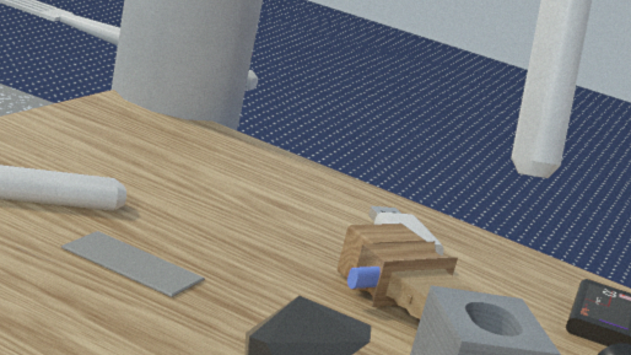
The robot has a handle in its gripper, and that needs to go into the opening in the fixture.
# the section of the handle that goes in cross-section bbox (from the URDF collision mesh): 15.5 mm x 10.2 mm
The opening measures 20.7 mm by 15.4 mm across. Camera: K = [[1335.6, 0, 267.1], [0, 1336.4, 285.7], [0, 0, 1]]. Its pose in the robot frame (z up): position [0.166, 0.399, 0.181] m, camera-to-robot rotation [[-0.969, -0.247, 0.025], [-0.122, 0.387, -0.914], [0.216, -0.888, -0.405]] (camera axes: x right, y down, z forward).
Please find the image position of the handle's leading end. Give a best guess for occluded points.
(533, 175)

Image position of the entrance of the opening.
(493, 318)

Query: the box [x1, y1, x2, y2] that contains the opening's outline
[465, 302, 522, 336]

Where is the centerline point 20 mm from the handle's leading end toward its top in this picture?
(546, 104)

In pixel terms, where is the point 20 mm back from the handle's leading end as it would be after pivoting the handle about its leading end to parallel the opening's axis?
(554, 108)

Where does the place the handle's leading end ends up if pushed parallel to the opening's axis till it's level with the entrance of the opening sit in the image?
(492, 303)

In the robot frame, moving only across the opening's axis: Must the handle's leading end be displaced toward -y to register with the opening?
no

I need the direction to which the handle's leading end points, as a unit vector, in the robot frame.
[-0.08, 0.30, -0.95]

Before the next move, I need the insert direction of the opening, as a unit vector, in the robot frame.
[0.00, 0.00, -1.00]

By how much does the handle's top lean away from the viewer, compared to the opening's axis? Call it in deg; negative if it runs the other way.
16

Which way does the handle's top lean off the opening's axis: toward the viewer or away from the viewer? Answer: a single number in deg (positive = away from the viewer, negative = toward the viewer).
16

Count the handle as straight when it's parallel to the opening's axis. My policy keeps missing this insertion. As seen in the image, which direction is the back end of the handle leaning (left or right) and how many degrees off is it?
Left, 7 degrees

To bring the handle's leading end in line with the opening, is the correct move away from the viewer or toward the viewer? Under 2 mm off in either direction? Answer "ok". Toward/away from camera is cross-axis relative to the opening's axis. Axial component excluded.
toward

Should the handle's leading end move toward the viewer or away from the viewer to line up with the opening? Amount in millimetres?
10.6 mm toward

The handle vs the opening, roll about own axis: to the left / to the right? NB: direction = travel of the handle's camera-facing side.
right
